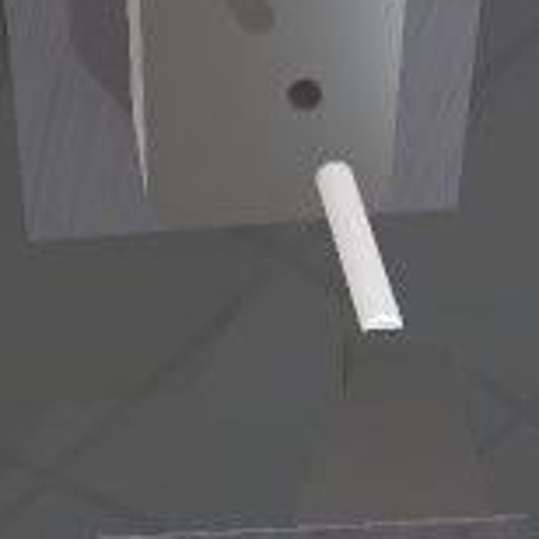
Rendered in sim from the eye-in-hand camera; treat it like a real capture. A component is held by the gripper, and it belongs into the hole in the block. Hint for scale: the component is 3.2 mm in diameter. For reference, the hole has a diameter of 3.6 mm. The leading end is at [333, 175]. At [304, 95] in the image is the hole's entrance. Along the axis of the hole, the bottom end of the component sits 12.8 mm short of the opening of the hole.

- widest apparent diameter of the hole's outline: 37 px
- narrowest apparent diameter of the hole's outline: 31 px
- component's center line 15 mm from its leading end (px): [364, 272]
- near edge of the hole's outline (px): [300, 80]
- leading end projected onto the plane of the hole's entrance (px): [309, 94]
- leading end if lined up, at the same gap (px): [328, 176]
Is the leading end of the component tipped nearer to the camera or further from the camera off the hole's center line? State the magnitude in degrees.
5 deg further
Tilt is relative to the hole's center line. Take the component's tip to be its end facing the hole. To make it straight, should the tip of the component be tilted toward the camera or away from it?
The tip should be tilted 5° toward the camera.
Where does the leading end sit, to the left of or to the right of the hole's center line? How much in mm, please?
0.5 mm right
